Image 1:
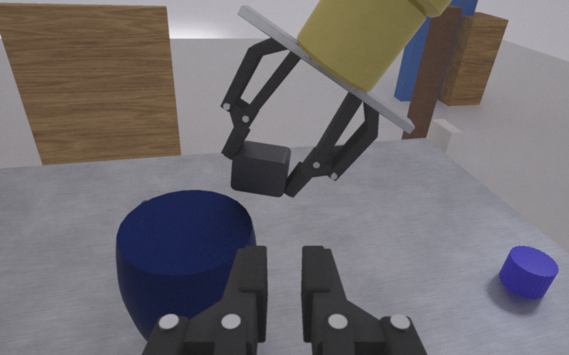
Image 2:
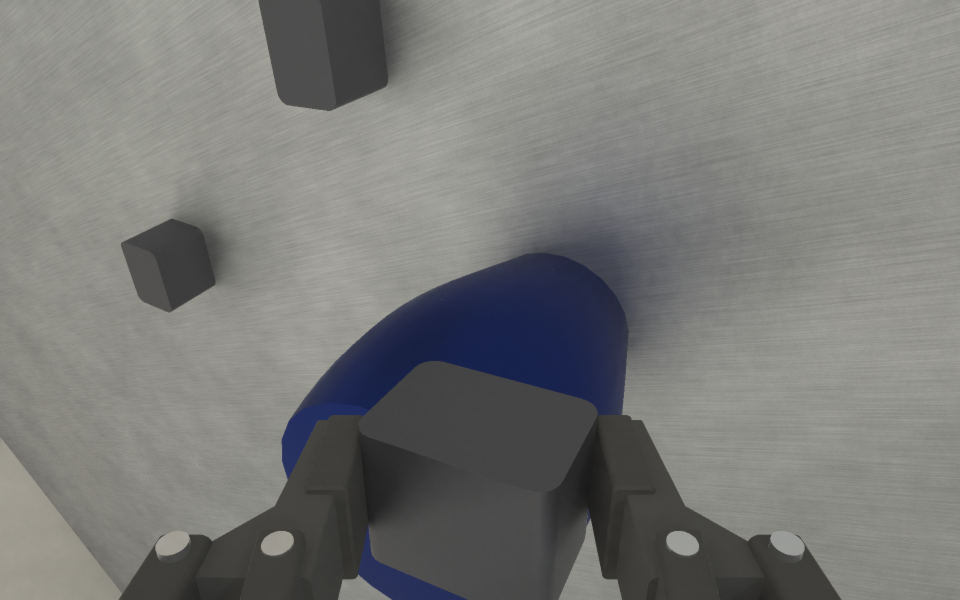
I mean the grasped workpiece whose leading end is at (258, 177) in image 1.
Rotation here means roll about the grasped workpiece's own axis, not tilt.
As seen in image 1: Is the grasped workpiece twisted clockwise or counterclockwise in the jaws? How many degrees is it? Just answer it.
counterclockwise, 26 deg
